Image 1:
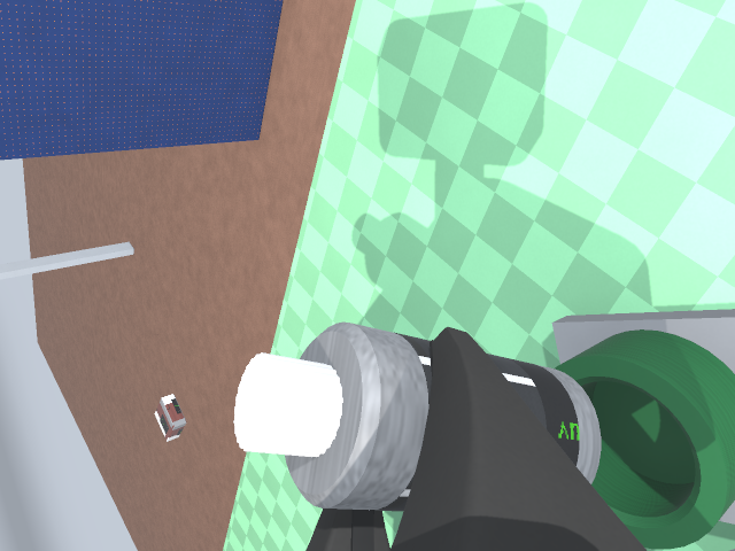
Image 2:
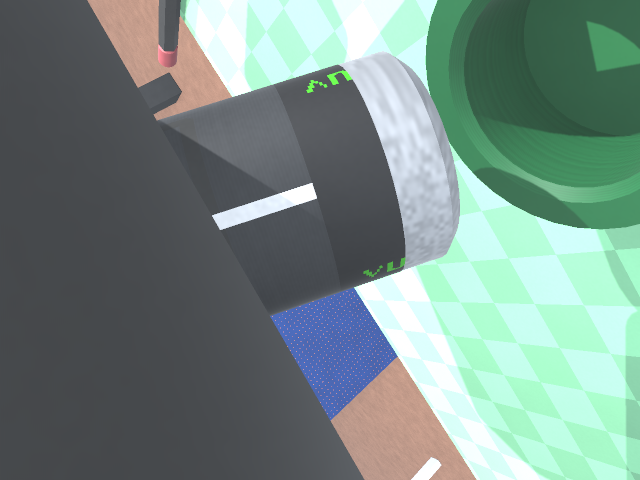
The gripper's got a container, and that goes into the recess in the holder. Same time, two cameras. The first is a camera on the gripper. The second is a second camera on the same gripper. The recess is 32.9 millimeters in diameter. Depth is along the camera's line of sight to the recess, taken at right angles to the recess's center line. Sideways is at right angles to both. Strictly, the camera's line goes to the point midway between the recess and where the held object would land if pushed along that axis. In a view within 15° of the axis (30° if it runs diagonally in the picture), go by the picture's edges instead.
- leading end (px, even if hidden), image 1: (544, 439)
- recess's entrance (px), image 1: (616, 451)
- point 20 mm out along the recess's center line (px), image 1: (570, 489)
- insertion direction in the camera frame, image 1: [0.75, -0.21, 0.63]
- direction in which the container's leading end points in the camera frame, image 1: [0.83, 0.23, 0.51]
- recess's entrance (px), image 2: (550, 96)
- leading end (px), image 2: (418, 154)
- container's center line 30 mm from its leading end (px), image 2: (225, 217)
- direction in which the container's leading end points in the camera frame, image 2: [0.95, -0.32, 0.06]
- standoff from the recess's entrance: 17.6 mm
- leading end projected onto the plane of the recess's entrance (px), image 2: (488, 102)
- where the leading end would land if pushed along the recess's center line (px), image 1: (586, 411)

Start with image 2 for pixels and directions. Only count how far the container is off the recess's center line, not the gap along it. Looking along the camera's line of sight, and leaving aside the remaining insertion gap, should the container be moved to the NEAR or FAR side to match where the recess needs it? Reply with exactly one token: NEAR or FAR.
NEAR

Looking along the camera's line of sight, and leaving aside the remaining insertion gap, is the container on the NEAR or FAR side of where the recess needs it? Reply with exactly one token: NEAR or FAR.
FAR

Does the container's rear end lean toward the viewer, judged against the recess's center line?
no

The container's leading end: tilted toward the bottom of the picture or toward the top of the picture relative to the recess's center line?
down

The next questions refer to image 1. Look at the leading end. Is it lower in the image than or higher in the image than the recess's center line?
higher

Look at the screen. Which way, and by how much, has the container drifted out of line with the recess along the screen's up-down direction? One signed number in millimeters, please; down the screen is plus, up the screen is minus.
-10.8 mm
